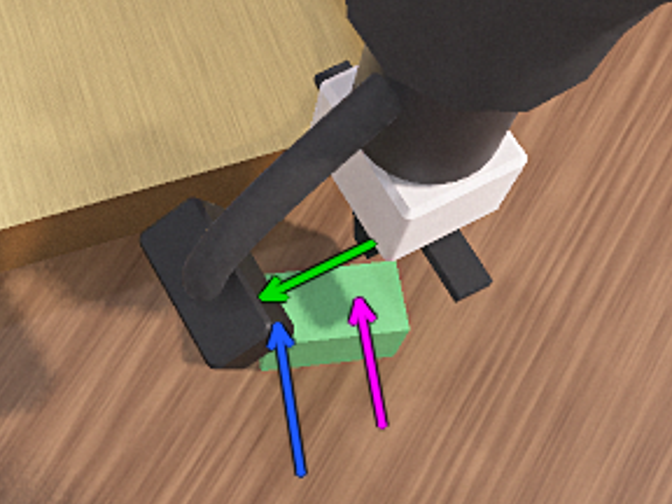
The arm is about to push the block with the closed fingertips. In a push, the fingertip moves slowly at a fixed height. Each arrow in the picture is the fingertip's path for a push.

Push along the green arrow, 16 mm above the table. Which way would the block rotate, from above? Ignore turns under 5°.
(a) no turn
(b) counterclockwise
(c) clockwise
b
